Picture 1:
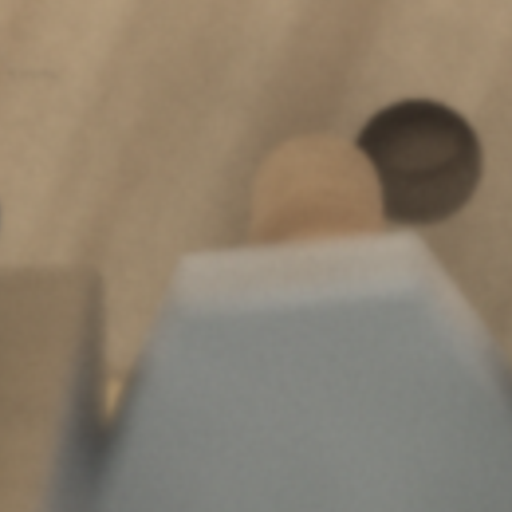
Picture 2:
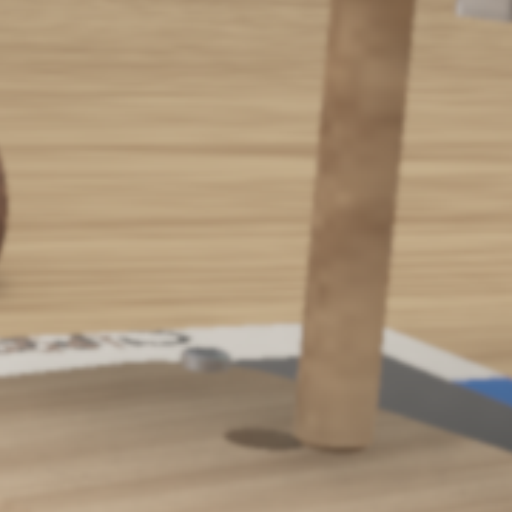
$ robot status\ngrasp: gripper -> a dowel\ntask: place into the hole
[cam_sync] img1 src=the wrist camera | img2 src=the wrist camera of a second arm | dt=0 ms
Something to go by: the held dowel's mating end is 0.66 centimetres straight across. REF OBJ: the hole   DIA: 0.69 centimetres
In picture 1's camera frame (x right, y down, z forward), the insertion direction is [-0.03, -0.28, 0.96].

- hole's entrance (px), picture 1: [417, 162]
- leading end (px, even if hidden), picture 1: [316, 191]
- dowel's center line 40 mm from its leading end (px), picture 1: [319, 445]
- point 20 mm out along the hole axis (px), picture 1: [431, 268]
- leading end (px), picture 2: [332, 445]
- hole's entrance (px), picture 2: [265, 439]
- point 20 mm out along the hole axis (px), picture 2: [286, 192]
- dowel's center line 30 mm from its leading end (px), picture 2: [366, 69]
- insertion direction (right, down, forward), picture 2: [-0.10, 0.94, 0.33]
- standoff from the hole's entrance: 0.1 mm
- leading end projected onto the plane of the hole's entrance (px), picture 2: [332, 447]
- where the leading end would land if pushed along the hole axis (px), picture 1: [316, 191]
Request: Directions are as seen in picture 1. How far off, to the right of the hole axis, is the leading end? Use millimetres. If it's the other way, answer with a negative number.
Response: -5.2
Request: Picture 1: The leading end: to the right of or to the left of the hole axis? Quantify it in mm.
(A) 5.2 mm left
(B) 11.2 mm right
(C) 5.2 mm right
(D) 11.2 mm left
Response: A
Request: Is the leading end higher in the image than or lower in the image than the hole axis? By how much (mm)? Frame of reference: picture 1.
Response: lower, 1.5 mm
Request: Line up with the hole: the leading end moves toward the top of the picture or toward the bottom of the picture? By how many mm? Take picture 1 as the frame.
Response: up, 1.5 mm
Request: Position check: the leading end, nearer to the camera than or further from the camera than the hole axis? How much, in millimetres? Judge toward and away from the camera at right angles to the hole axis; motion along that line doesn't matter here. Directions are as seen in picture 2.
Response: nearer, 0.5 mm
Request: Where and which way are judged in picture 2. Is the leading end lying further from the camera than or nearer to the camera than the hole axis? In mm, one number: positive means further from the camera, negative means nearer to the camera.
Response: -0.5
